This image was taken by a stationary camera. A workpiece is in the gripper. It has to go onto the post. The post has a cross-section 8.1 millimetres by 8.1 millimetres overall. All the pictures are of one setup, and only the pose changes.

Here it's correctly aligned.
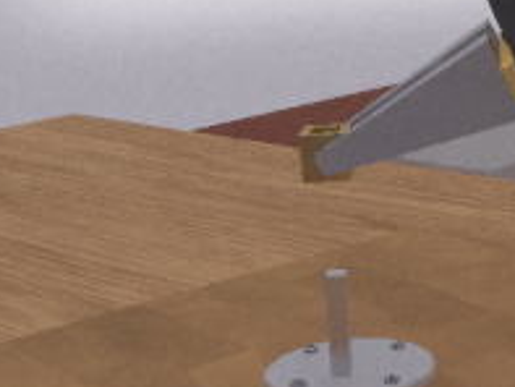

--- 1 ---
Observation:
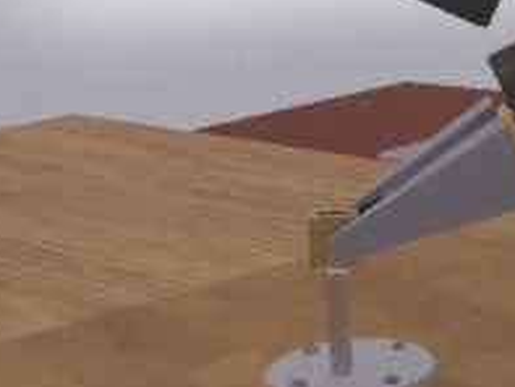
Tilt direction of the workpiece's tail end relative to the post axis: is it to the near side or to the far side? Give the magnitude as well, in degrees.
Far side, 6 degrees

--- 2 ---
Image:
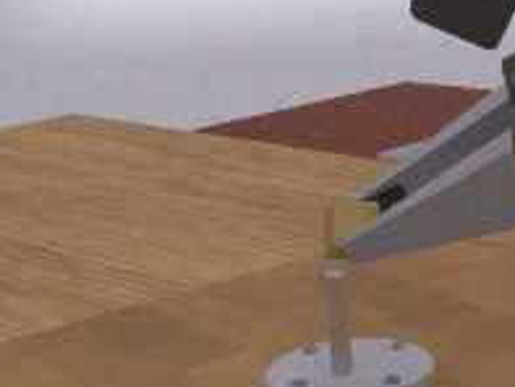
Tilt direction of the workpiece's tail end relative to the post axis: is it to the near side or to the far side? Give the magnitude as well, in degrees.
Far side, 31 degrees

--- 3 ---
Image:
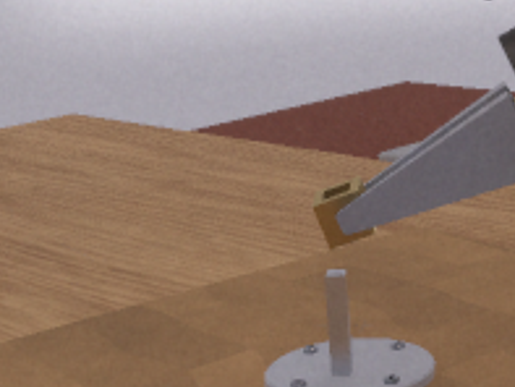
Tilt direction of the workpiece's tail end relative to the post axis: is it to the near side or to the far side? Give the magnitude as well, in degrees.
Near side, 3 degrees

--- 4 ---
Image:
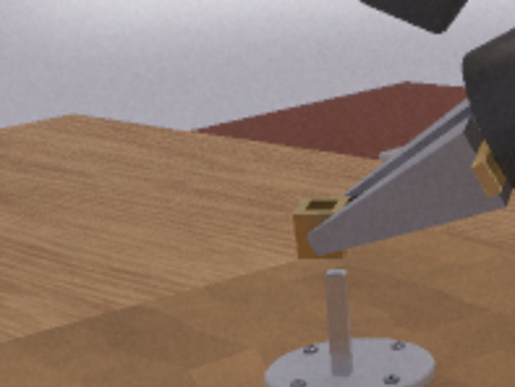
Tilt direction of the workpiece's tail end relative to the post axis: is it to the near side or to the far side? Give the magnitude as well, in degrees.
Near side, 6 degrees

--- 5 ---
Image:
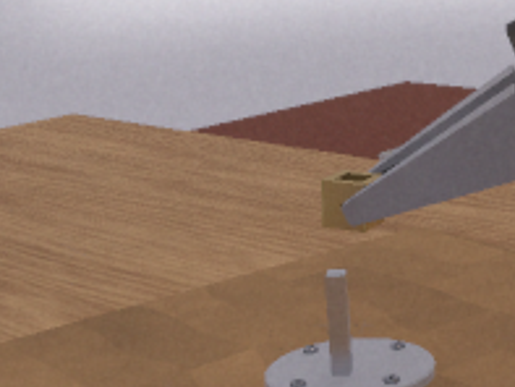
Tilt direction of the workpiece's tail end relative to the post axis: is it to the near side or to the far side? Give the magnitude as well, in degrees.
Near side, 1 degree

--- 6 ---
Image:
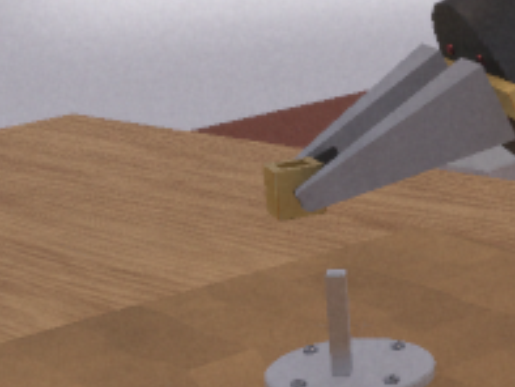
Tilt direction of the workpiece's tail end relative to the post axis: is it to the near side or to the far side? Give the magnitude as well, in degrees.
Far side, 1 degree

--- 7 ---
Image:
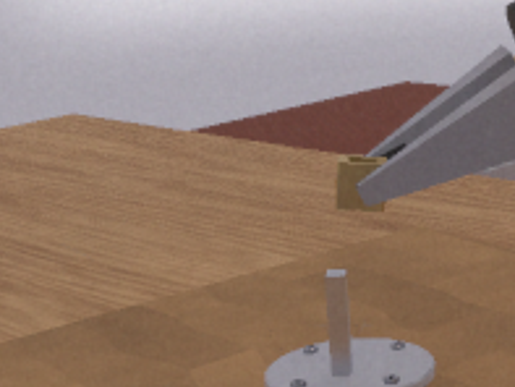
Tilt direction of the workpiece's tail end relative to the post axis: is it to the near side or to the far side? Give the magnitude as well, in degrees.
Far side, 4 degrees
